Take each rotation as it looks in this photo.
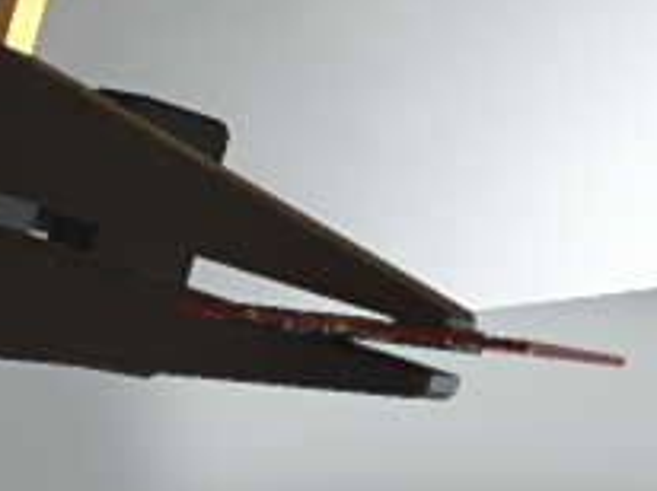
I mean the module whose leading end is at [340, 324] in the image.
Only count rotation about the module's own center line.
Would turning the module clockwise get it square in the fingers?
yes

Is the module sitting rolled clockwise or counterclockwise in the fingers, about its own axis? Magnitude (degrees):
counterclockwise, 10°
